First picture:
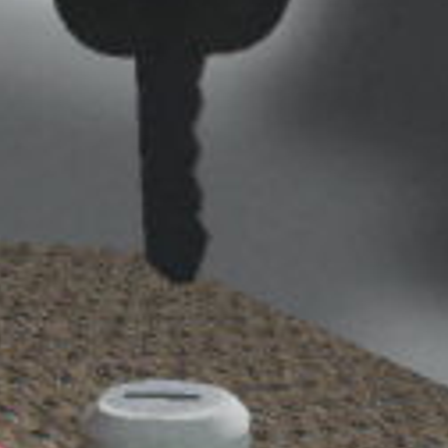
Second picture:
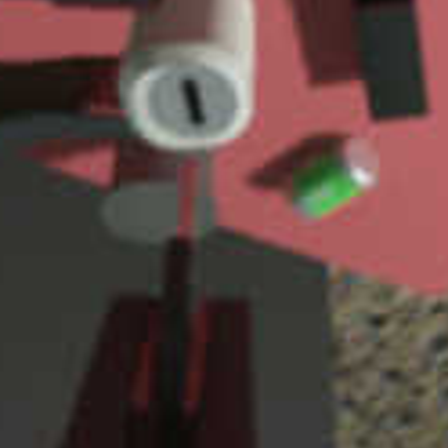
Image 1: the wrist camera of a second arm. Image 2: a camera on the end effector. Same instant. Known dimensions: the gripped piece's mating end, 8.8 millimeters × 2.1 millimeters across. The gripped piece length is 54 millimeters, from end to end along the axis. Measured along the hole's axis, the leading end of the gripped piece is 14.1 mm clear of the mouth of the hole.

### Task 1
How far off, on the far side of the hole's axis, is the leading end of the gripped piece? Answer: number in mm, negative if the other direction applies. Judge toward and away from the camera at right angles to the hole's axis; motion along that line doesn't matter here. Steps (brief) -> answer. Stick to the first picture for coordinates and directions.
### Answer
The first picture: tip at (183, 283), hole at (162, 396)
The second picture: tip at (190, 171), hole at (192, 102)
Let g be the gap along the axis, d the offset away from the first picture's camera, and s the offset to the right in the first picture
s ≈ 2.5 mm
In the first picture it looks 13.6 mm out along the axis: 0.96 g + 0.27 d = 13.6
In the second picture it looks 0.7 mm across the axis (right is positive): 0.93 d + 0.36 s = 0.7
Solving: g = 14.2 mm, d = -0.2 mm
Answer: -0.2
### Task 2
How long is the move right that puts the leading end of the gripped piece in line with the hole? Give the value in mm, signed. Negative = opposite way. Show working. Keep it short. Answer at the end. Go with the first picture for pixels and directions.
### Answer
Tip at (183, 283), hole at (162, 396)
Gap along the axis ≈ 14.1 mm
Pushed straight in, it lands at (182, 396)
Its miss has a component of 20.5 px right
Scale that way ≈ 8.2 px/mm
Offset = 20.5 / 8.2 = 2.5 mm
Answer: -2.5
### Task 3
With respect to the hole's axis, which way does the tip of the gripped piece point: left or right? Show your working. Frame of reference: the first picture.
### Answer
Tip at (183, 283)
30 mm back along its center line: (172, 23)
If it were straight, that would be at (186, 22)
The difference has a component of 13.3 px left
At about 8.8 px/mm, that's 13.3 / 8.8 = 1.5 mm
Its rear end leans asin(1.5 / 30) = 3° that way, so its tip points right
Answer: right
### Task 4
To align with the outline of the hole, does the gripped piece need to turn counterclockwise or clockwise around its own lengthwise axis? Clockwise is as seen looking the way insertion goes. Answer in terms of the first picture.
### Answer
counterclockwise
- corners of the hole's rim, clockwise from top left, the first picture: (125, 392), (201, 394), (199, 400), (122, 398)
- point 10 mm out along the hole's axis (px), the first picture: (162, 316)
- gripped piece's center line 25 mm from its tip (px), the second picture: (183, 284)
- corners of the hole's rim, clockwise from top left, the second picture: (178, 79), (195, 77), (206, 124), (190, 126)
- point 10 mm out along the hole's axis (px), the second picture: (188, 141)
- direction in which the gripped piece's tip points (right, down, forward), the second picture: [-0.03, -0.59, 0.81]
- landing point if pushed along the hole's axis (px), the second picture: (196, 114)
